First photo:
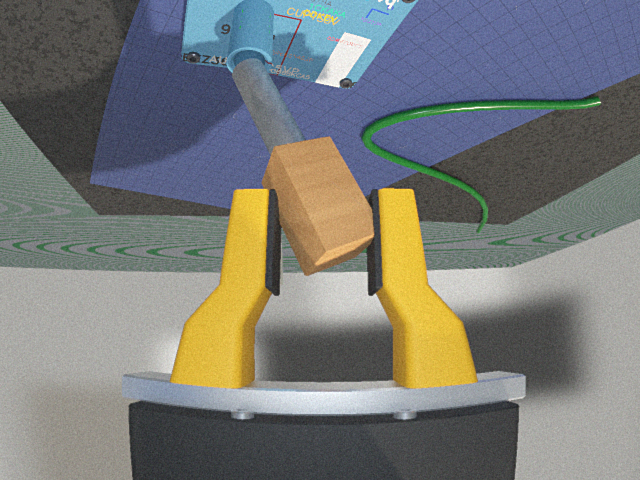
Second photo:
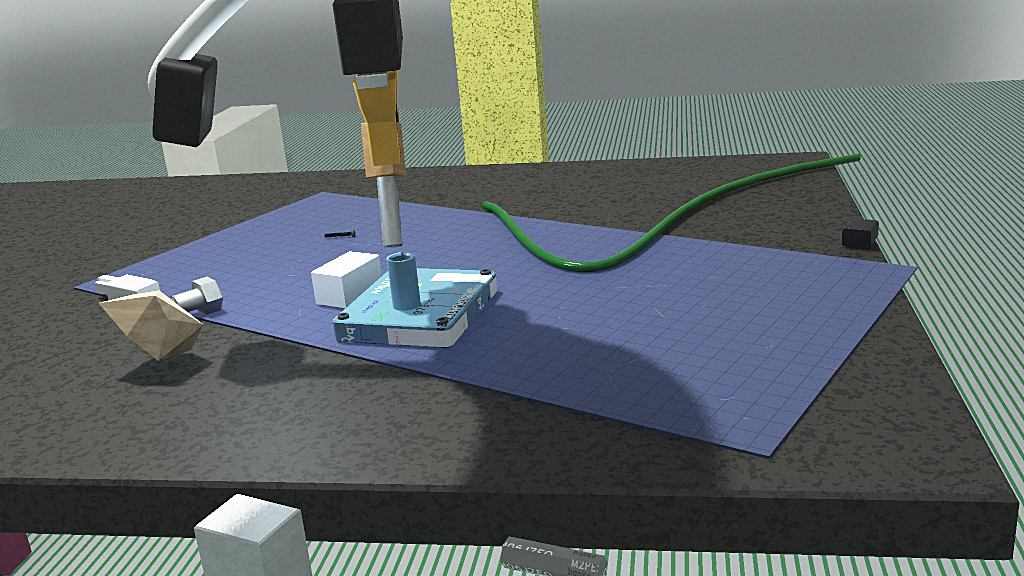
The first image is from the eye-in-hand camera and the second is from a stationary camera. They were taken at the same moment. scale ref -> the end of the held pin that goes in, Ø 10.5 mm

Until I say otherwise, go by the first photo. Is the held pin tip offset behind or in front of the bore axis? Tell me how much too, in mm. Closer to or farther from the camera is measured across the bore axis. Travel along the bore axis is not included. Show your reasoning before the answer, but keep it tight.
The first photo: leading end at [246, 69], bore at [249, 63]
The second photo: leading end at [393, 247], bore at [400, 256]
Let g be the gap along the axis, d the offset away from the first photo's camera, and s the offset to the right in the first photo
s ≈ -0.6 mm
In the first photo it looks 1.9 mm out along the axis: 0.72 g + 0.7 d = 1.9
In the second photo it looks 5.6 mm out along the axis: 0.95 g - 0.09 d + 0.31 s = 5.6
Solving: g = 5.8 mm, d = -3.2 mm
So: in front, 3.2 mm

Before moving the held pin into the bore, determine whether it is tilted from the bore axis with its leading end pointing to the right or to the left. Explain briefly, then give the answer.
Leading end at [246, 69]
50 mm back along its center line: [314, 198]
If it were straight, that would be at [239, 216]
The difference has a component of 73.7 px to the right
At about 3.94 px/mm, that's 73.7 / 3.94 = 18.7 mm
Its rear end leans asin(18.7 / 50) = 22° that way, so its leading end points to the left
So: left

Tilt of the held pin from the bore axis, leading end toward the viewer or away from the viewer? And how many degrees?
away, 5 degrees
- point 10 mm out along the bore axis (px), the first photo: [247, 85]
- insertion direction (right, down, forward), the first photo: [-0.05, -0.96, 0.27]
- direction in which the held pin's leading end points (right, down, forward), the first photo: [-0.43, -0.87, 0.25]
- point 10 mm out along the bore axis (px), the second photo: [398, 239]
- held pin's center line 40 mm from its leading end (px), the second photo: [385, 172]
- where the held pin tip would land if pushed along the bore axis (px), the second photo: [394, 257]
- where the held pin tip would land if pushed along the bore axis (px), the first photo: [247, 56]
